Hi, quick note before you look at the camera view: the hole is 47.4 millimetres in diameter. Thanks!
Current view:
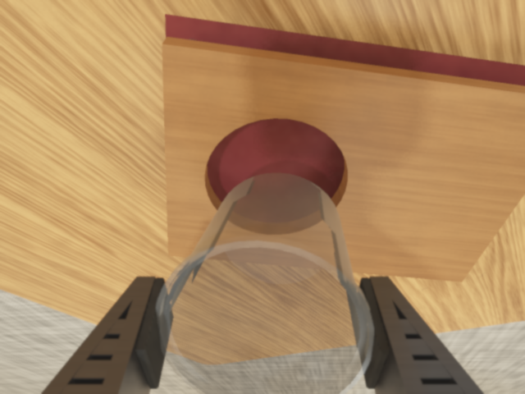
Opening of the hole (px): x=276, y=183
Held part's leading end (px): x=277, y=232
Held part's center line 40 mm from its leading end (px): x=264, y=318
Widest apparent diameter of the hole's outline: 143 px
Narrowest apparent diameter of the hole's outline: 116 px
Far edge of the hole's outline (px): x=278, y=234
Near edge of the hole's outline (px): x=273, y=118
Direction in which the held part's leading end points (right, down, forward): [0.11, -0.38, 0.92]
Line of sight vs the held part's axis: 28°
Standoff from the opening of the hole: 15.7 mm
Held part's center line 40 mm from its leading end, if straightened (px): x=283, y=353
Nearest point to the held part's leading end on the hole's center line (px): x=277, y=214
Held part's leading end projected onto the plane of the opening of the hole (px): x=276, y=200
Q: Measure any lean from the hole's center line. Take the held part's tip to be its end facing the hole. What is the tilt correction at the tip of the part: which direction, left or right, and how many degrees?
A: Left, 5°
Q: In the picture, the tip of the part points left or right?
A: right
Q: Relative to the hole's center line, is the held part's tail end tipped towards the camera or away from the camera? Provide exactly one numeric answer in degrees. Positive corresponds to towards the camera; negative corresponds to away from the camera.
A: 16
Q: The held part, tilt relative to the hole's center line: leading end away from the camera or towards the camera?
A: Away
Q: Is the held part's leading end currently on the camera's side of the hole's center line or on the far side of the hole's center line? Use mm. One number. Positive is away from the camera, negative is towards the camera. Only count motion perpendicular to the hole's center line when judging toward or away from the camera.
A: 7.4
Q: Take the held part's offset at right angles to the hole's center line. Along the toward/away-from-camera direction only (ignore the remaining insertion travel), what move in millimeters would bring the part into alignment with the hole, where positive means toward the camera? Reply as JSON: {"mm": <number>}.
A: {"mm": 7.4}
